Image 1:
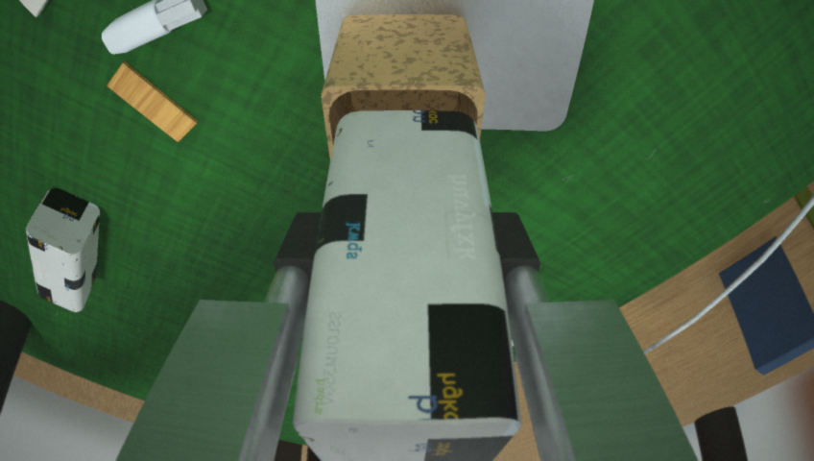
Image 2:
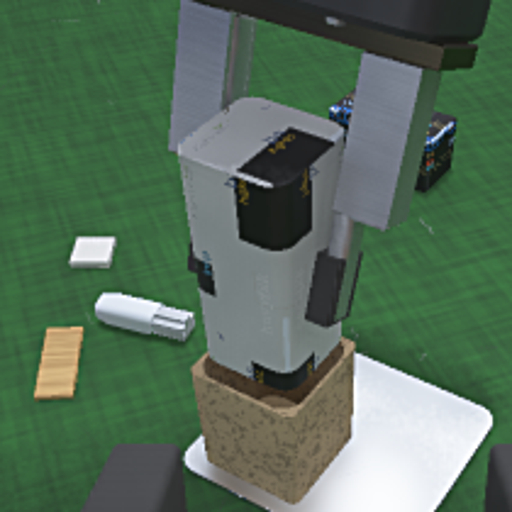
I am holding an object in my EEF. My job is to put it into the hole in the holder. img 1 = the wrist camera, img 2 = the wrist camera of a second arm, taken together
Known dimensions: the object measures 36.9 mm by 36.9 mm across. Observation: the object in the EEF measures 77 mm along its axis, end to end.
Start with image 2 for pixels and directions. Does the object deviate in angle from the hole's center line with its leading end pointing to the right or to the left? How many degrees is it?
0°

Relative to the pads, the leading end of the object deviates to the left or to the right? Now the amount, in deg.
0°

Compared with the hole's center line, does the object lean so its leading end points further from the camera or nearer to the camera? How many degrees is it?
0°

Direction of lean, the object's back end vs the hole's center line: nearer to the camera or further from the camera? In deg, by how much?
0°

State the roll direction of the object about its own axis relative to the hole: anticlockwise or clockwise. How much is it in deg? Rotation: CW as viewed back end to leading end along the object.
0°

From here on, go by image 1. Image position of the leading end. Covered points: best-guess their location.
x=406, y=163

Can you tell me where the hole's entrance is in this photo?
x=403, y=149

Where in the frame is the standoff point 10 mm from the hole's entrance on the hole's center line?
x=403, y=172

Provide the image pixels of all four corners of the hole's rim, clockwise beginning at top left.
x=325, y=91, x=480, y=91, x=467, y=198, x=340, y=198

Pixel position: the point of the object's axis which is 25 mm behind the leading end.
x=406, y=232

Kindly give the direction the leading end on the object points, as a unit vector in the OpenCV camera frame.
[0.00, -0.76, 0.65]

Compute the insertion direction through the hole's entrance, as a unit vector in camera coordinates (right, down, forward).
[0.00, -0.76, 0.65]

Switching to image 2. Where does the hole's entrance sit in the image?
x=274, y=357

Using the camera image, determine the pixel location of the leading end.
x=275, y=344

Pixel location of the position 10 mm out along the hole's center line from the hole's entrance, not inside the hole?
x=272, y=336

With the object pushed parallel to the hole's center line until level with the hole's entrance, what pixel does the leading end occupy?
x=276, y=358

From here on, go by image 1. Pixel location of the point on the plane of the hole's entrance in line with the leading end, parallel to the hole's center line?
x=406, y=149

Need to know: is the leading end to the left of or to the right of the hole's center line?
Right

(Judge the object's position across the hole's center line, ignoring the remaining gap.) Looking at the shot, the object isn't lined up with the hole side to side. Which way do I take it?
Left
